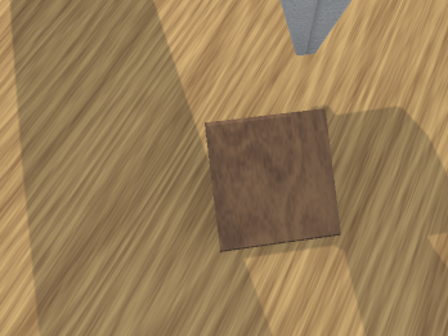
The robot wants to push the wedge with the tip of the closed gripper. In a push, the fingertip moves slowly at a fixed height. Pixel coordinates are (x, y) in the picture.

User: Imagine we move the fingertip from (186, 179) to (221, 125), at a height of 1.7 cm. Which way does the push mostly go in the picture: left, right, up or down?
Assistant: up

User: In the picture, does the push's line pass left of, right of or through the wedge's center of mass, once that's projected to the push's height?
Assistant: Left of it

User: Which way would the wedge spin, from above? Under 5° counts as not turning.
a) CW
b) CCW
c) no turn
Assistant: a
